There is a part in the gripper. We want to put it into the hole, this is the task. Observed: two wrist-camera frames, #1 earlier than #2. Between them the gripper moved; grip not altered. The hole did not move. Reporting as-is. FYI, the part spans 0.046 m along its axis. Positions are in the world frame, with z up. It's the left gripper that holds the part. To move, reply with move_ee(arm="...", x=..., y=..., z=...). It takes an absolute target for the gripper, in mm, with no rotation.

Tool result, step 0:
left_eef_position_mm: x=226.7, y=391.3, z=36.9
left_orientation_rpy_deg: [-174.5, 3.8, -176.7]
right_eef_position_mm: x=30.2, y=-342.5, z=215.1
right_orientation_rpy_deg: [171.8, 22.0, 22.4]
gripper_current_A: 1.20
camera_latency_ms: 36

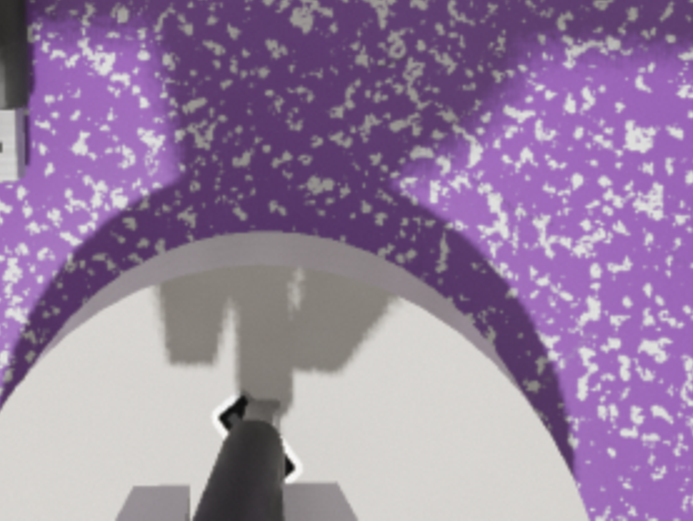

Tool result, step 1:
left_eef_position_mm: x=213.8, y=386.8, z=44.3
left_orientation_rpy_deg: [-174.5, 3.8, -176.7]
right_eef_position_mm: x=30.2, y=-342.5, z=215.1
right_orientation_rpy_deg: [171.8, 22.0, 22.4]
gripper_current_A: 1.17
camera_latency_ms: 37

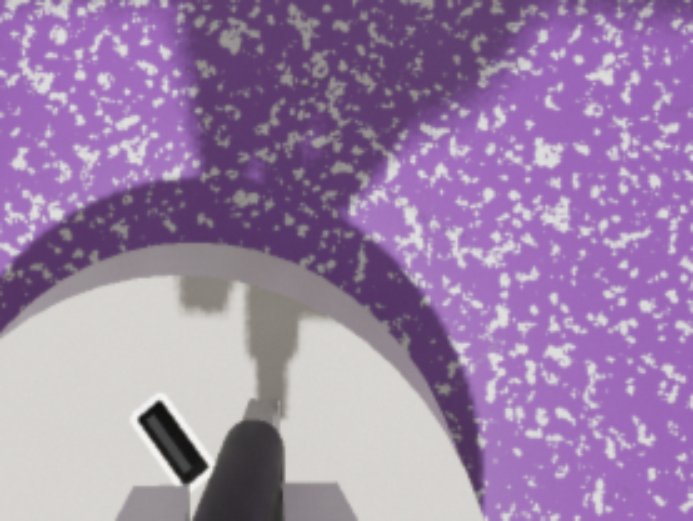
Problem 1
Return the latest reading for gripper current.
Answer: 1.17 A
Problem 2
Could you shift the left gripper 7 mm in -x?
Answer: move_ee(arm="left", x=206.8, y=386.8, z=44.3)
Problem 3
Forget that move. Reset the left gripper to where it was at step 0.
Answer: move_ee(arm="left", x=226.7, y=391.3, z=36.9)
